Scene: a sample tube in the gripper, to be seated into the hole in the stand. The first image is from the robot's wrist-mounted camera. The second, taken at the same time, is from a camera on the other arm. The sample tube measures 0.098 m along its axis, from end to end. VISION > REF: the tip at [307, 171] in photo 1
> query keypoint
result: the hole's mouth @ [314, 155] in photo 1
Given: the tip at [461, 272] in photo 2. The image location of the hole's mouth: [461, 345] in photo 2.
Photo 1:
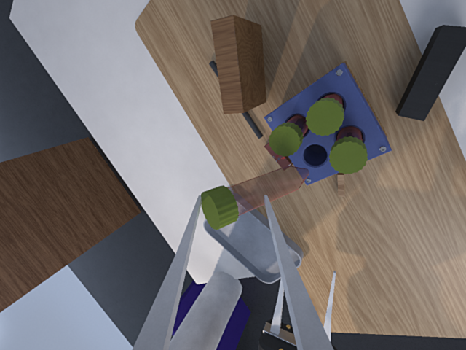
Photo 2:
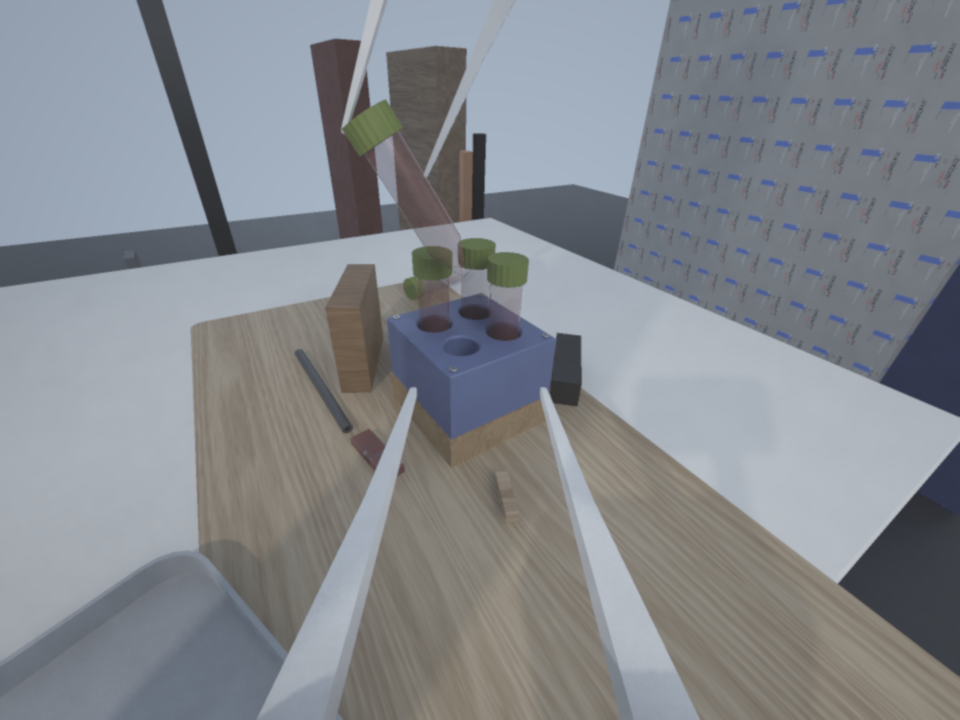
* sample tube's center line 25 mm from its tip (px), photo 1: [286, 180]
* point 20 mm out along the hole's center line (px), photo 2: [461, 319]
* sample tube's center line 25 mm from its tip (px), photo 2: [440, 237]
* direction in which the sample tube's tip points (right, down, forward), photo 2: [0.49, 0.74, 0.47]
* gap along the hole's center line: 0.0511 m
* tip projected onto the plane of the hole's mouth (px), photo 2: [461, 342]
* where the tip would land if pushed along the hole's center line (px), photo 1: [315, 152]
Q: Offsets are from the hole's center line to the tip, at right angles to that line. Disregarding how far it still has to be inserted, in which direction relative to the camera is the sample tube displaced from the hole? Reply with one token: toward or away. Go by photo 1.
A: toward
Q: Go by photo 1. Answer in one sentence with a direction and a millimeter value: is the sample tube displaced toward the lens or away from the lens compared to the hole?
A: It is displaced 3.1 mm toward the lens.
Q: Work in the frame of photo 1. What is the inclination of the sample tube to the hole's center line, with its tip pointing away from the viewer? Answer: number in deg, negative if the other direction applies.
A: -9
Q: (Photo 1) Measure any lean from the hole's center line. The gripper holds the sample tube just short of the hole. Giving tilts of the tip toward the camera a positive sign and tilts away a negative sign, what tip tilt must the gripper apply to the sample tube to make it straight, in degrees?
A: -9°
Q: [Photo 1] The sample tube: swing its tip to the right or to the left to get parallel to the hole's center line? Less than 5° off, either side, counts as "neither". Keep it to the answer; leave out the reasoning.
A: left
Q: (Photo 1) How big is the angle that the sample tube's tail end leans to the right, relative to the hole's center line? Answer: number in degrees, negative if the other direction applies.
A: -30
